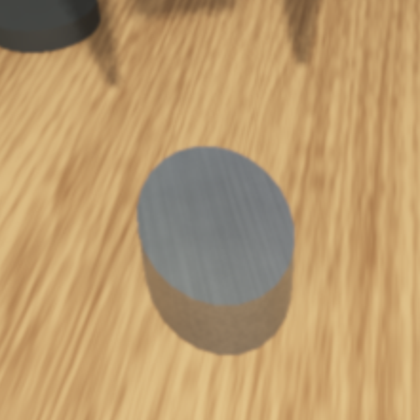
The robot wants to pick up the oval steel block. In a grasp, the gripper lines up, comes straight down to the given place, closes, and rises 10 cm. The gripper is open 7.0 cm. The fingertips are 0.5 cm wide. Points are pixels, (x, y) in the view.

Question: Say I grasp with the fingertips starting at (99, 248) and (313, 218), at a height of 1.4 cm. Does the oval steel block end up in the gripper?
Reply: Yes.
